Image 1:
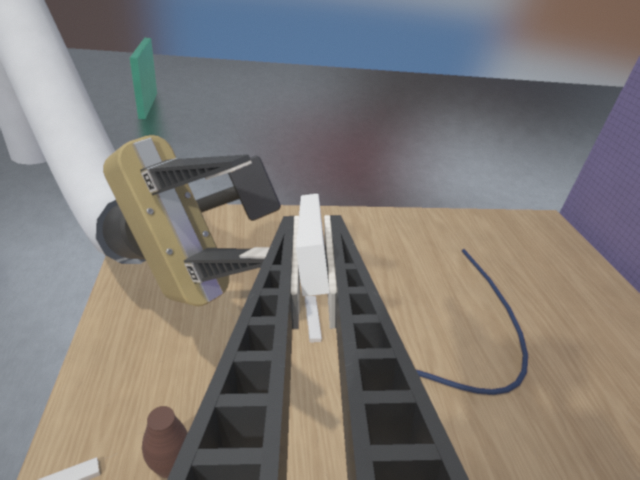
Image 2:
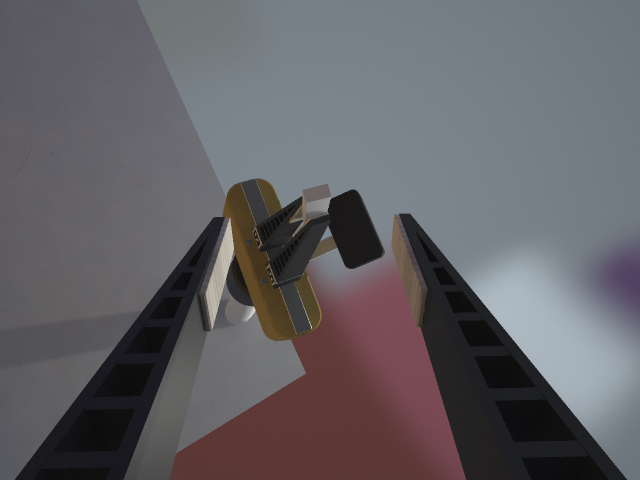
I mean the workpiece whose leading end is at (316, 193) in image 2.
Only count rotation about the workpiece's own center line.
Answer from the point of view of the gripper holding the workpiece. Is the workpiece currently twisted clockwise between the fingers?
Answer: No

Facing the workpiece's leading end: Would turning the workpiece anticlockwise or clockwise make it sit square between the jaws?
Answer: Anticlockwise

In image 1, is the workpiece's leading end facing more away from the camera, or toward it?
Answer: Away
